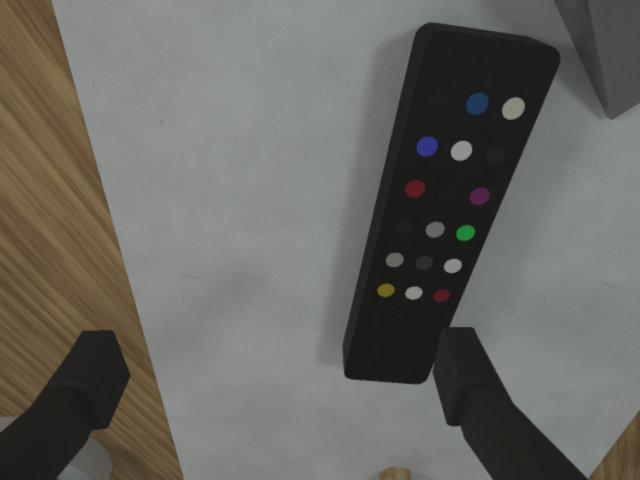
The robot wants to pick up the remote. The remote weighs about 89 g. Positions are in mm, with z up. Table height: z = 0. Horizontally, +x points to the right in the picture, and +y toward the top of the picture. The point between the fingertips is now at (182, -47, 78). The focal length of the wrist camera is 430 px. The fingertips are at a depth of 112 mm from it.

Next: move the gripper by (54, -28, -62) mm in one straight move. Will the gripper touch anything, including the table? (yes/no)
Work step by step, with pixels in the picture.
Path of the gripper's tip: (280, 352) to (423, 280)
Height above the table: 78 mm to 16 mm
Nothing is in the way.
Answer: no

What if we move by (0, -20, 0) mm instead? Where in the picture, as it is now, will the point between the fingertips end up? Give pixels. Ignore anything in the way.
(283, 399)

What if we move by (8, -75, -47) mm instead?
(313, 385)

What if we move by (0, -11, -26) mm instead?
(286, 311)
